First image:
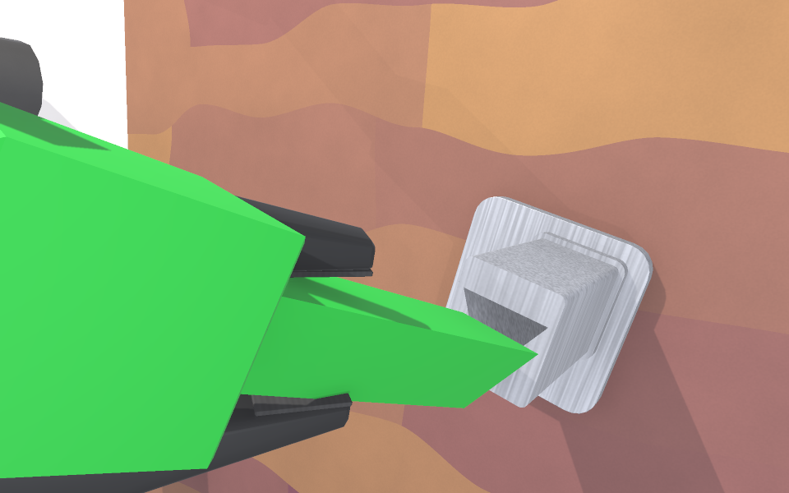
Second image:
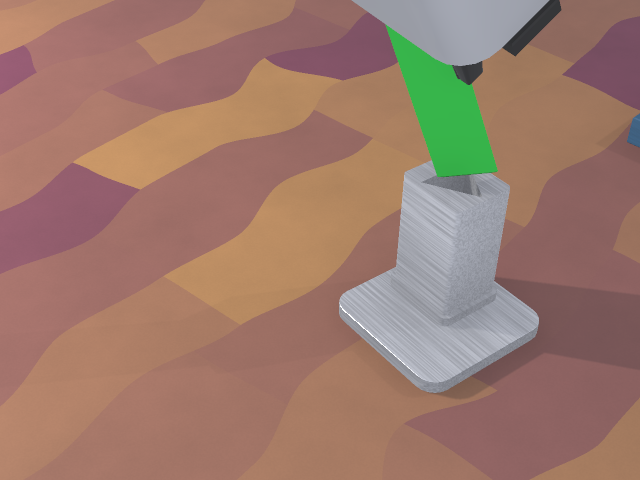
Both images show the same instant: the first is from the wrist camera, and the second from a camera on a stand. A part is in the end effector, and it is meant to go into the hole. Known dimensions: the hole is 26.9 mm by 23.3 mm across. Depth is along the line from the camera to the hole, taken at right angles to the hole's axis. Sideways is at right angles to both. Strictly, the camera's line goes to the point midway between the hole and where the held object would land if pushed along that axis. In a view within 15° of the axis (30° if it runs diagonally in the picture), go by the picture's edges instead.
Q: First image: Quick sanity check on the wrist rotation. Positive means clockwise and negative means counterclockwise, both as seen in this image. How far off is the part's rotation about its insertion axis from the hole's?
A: -1.9°

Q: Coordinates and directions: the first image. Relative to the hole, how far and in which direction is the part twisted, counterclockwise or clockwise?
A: It's twisted 1.9° counterclockwise.

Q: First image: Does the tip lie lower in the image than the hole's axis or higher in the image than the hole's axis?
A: Lower

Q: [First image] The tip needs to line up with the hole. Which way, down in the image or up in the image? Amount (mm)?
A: Up, 5 mm
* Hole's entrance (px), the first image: (495, 331)
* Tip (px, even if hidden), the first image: (489, 358)
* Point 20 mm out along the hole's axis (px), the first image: (462, 348)
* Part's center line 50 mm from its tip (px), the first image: (358, 333)
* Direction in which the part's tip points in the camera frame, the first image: [0.65, 0.24, 0.72]
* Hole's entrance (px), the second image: (456, 180)
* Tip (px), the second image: (472, 166)
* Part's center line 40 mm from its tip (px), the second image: (446, 83)
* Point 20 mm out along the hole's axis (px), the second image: (462, 140)
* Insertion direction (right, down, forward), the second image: [-0.02, 0.78, 0.62]
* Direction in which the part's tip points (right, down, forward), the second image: [0.34, 0.78, 0.53]
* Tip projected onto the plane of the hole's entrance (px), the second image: (470, 182)
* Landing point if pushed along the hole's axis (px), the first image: (502, 350)
